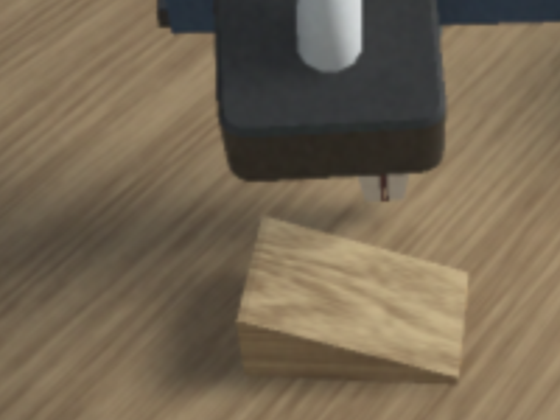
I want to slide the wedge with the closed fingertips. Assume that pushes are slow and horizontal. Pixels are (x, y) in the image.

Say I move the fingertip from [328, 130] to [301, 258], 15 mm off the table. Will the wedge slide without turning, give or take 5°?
No
